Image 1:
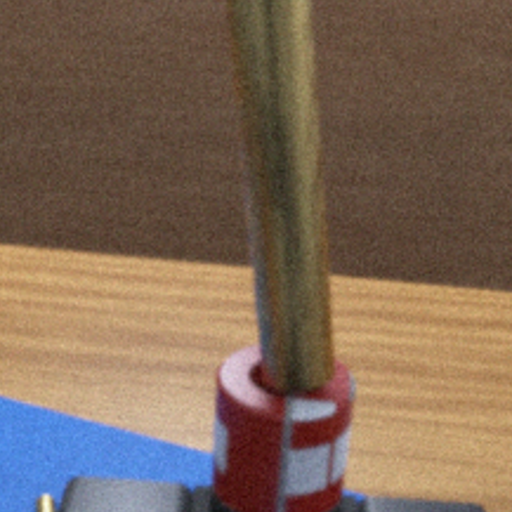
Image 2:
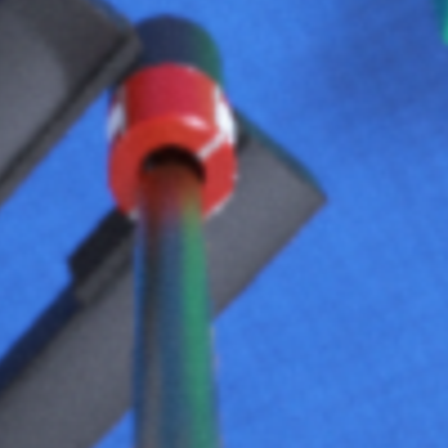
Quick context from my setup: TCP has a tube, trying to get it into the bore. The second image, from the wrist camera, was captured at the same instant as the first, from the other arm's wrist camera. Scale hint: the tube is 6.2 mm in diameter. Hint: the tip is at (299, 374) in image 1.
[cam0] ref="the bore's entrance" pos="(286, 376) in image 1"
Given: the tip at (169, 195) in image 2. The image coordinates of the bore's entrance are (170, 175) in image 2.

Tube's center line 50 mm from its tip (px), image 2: (175, 399)
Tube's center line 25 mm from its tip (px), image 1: (274, 73)
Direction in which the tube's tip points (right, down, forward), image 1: [0.12, 0.91, 0.40]
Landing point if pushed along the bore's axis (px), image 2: (169, 190)
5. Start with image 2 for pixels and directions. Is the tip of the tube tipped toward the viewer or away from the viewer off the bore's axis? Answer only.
Away
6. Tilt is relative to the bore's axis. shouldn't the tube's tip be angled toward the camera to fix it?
yes
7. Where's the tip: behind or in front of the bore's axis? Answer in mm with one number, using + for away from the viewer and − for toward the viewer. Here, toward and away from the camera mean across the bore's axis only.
+1.6
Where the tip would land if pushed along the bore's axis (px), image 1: (297, 385)
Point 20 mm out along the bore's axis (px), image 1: (305, 155)
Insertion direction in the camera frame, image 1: [-0.02, 0.85, 0.53]
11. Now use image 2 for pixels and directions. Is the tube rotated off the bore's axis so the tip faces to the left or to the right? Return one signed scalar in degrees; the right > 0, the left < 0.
0
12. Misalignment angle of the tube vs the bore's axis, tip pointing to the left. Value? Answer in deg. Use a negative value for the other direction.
0
